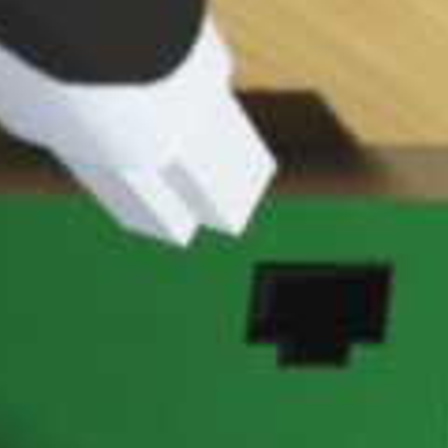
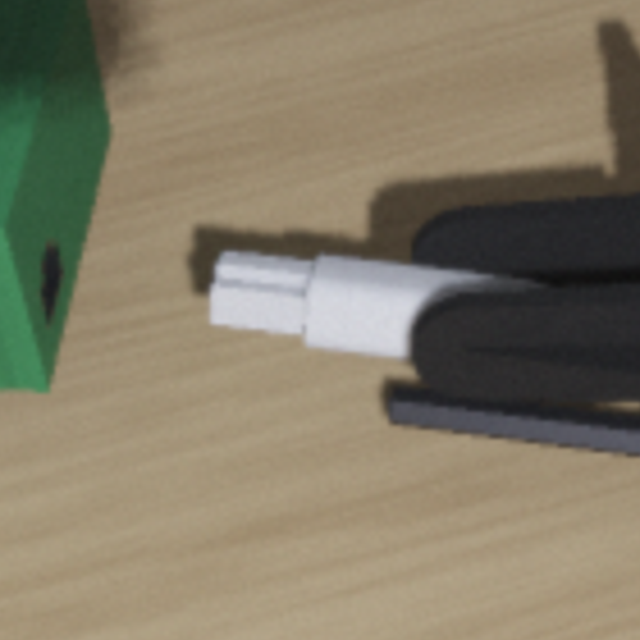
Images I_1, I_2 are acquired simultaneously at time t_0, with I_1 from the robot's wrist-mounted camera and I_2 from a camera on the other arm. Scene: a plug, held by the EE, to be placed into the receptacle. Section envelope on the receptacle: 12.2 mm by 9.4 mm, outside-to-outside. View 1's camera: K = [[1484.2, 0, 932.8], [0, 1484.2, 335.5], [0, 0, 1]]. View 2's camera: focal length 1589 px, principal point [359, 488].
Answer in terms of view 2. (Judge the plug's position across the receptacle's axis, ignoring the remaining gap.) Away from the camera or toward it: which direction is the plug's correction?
Toward the camera.

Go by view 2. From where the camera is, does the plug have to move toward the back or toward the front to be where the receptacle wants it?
front

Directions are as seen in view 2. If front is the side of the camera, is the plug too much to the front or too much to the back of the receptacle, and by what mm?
Too much to the back, 1.9 mm.

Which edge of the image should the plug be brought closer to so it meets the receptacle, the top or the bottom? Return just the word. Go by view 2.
top

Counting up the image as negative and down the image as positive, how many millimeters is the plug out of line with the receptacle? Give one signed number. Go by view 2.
+0.6 mm

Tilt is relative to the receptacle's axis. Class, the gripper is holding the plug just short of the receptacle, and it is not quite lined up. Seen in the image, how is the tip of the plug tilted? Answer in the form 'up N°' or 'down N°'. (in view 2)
up 6°

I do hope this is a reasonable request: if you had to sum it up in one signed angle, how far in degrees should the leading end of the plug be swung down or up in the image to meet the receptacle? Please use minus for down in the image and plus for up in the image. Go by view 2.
-6°
